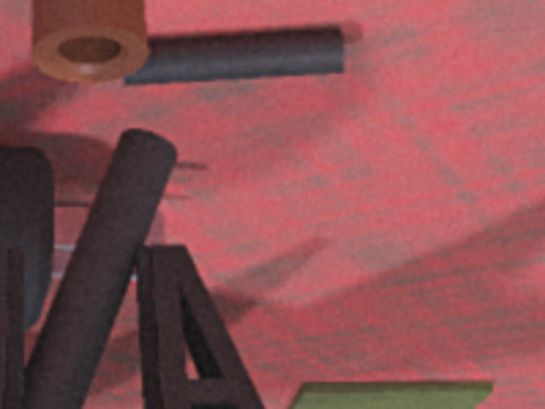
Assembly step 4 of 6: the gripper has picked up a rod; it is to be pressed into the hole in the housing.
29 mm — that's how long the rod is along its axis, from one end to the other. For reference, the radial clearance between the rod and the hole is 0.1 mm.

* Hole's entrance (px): (89, 55)
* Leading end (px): (148, 145)
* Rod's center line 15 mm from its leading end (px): (96, 280)
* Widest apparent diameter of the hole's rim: 62 px
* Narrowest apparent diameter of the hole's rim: 31 px
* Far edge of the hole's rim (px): (91, 70)
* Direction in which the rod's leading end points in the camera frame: [0.36, -0.79, 0.50]
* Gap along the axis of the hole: 9 mm
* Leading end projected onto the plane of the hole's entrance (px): (144, 66)
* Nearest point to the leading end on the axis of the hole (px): (92, 135)
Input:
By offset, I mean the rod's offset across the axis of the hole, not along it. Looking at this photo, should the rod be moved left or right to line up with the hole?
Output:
It should be moved left.
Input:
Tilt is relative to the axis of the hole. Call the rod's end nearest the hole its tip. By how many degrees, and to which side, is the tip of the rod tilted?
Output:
22° to the right
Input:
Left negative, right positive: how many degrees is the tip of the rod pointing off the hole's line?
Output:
22°
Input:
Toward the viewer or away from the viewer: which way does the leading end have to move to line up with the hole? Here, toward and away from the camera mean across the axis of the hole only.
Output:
Toward
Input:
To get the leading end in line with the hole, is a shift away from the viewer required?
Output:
No
